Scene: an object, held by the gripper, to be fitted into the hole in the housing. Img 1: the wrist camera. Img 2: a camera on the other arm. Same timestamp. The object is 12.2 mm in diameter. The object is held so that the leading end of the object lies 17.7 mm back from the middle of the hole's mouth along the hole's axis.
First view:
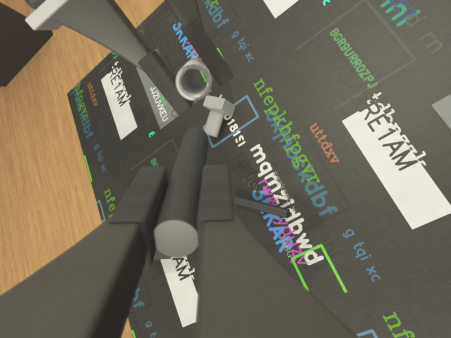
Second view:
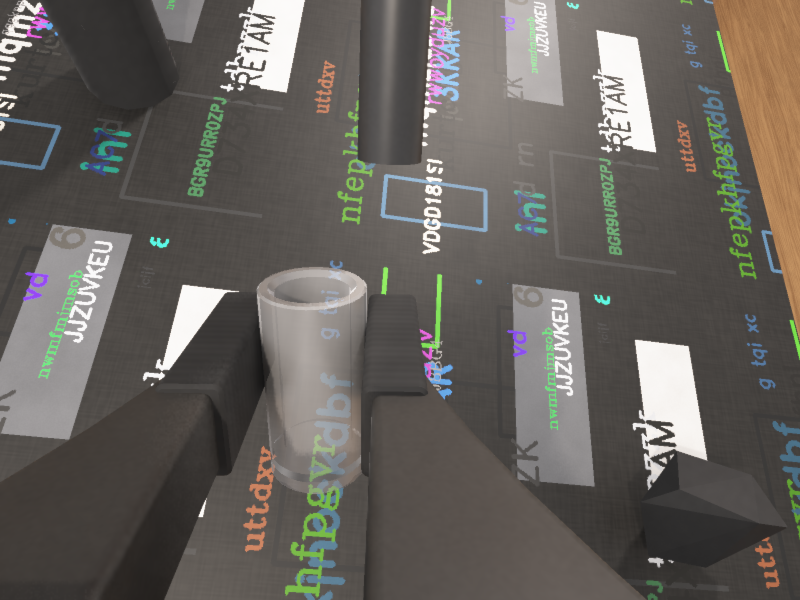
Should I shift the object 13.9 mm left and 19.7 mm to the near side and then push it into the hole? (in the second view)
Yes. It's already straight, so go ahead.
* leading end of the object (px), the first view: [195, 139]
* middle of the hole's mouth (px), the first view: [193, 82]
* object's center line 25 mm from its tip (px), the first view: [191, 160]
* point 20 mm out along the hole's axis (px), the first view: [190, 89]
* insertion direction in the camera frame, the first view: [-0.01, -0.40, 0.92]
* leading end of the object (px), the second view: [389, 160]
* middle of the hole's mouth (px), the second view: [312, 285]
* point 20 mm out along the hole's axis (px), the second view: [307, 165]
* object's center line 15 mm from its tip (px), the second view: [393, 75]
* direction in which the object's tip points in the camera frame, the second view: [-0.05, 0.92, 0.38]
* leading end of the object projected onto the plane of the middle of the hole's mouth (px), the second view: [387, 248]
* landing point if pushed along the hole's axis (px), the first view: [197, 129]
